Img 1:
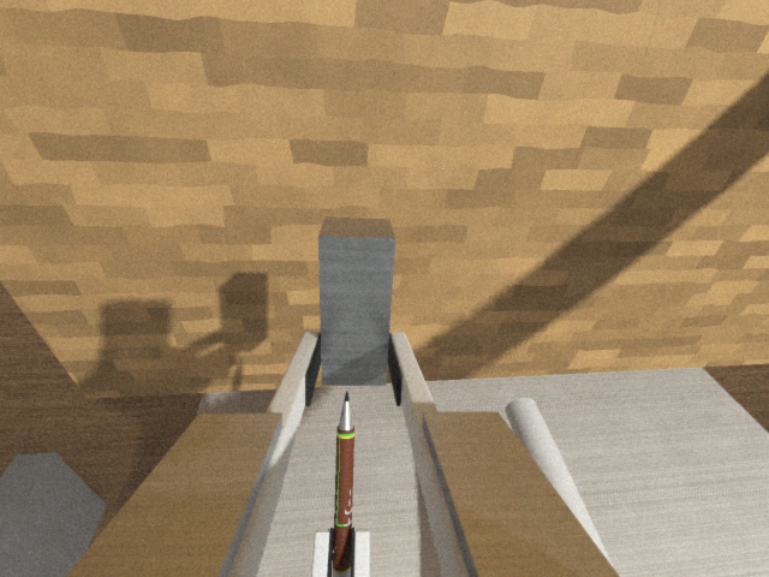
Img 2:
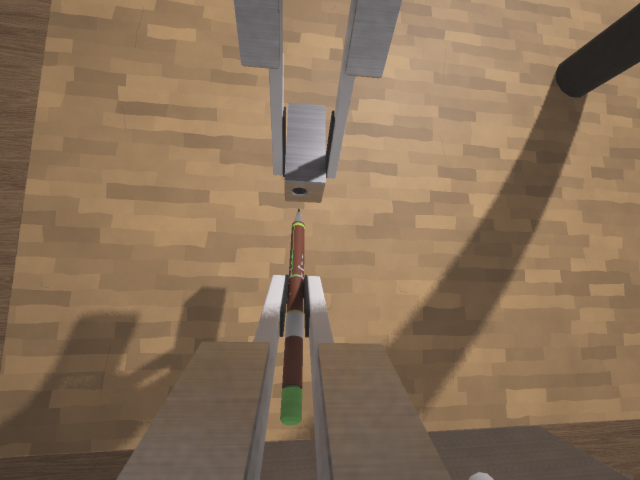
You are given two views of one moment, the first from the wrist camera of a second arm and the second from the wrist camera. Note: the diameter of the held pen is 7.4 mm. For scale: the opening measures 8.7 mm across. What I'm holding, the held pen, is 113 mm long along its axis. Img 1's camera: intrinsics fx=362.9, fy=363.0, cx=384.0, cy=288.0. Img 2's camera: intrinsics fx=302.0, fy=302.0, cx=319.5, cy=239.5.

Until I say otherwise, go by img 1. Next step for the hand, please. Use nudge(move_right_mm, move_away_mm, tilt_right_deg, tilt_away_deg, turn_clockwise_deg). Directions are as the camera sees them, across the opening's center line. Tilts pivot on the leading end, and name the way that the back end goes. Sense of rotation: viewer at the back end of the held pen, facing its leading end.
nudge(0.0, 0.1, 1, 25, 0)
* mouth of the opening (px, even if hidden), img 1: [347, 368]
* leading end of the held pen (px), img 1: [346, 391]
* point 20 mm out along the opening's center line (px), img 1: [346, 407]
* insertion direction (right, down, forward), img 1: [0.05, -0.91, -0.41]
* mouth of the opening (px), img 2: [299, 192]
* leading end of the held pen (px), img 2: [298, 208]
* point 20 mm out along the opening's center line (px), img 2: [298, 221]
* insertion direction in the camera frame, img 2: [0.01, -0.94, 0.35]
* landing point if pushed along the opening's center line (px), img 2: [299, 191]
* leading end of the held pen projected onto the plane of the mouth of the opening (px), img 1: [347, 368]
